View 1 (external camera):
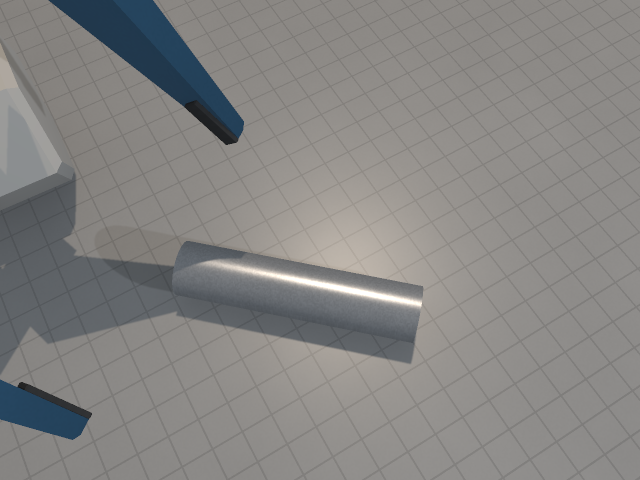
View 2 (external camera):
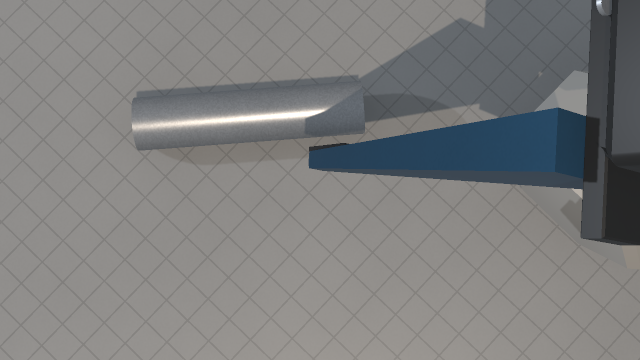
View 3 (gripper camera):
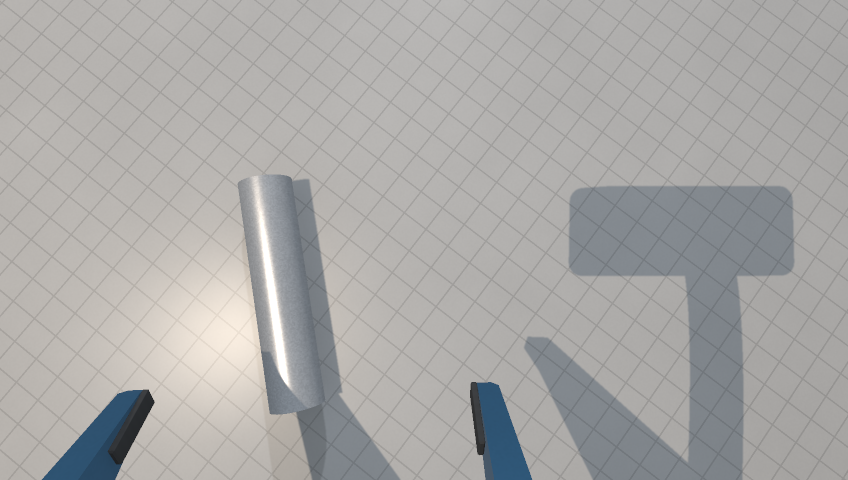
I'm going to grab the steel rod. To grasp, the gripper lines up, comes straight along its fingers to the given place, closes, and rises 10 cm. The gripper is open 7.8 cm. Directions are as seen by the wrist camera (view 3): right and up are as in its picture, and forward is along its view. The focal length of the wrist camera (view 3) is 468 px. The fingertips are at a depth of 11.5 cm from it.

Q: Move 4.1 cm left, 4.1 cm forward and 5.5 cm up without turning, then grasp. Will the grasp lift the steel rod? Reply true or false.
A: false

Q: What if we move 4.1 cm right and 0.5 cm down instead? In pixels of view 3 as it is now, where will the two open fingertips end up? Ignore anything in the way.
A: [318, 414] and [634, 407]

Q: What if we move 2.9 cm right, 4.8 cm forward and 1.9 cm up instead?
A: [315, 294] and [538, 290]
